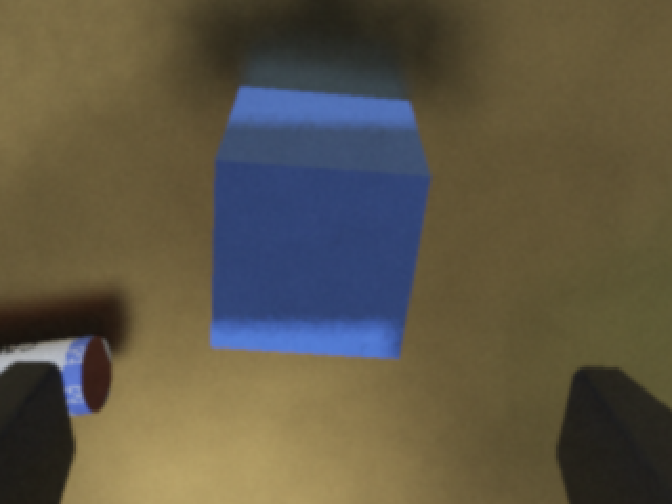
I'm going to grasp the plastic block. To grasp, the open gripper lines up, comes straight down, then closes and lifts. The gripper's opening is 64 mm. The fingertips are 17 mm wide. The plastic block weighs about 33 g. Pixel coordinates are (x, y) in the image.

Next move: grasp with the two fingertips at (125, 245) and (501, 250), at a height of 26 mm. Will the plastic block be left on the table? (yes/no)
no
